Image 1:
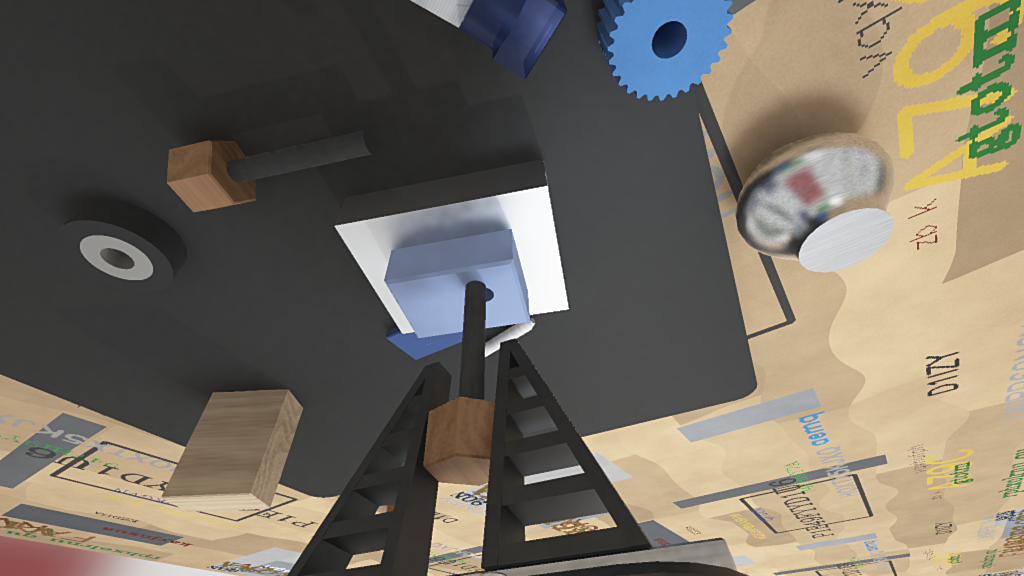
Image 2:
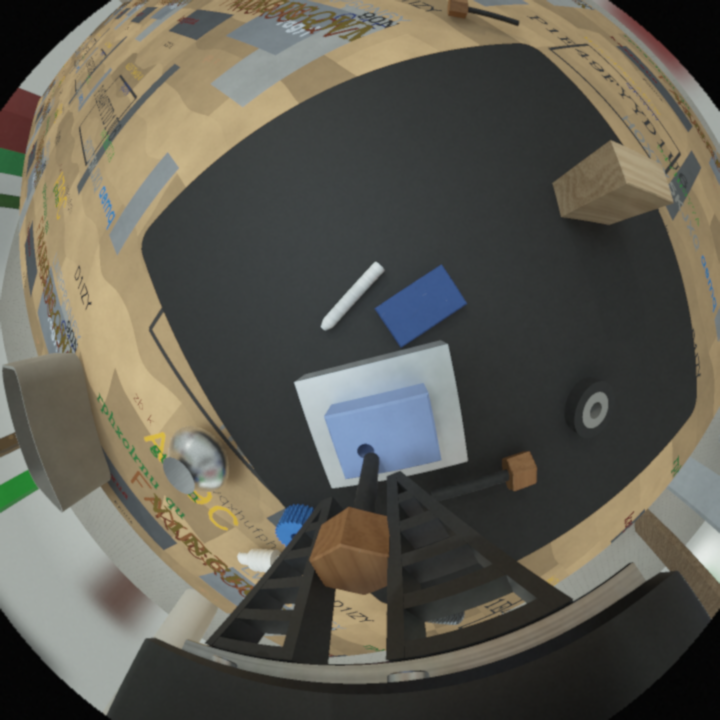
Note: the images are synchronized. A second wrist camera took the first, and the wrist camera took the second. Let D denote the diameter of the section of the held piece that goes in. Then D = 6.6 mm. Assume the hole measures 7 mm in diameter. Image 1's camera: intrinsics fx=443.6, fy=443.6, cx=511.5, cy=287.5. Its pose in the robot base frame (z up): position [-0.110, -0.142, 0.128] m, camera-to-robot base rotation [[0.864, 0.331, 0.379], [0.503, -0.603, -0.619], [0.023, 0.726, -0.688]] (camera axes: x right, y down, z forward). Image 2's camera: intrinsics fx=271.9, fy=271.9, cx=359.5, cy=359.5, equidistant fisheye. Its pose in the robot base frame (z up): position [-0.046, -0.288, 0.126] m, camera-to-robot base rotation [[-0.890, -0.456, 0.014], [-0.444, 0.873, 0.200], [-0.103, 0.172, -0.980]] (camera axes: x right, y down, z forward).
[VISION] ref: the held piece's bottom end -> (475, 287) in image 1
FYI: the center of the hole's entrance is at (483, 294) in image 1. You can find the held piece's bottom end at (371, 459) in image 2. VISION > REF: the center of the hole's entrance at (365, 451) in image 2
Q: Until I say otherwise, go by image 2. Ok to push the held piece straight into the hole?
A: Not yet. Shift the held piece 0.28 cm to the left and 0.33 cm nearer to the camera. Then push it straight in.
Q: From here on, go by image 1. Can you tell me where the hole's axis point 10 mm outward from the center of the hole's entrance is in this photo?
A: (482, 318)
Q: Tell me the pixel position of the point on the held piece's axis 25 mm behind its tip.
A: (473, 354)
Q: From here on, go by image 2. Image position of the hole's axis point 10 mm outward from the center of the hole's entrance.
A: (363, 464)
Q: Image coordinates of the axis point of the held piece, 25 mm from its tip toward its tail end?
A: (366, 496)
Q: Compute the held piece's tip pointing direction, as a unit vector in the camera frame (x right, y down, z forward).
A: [0.11, -0.14, 0.98]
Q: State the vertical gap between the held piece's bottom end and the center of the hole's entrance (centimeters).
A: 0.02
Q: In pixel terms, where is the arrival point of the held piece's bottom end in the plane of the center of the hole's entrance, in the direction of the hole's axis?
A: (371, 459)
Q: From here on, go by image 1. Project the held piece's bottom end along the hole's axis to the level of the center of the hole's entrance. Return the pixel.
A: (475, 287)
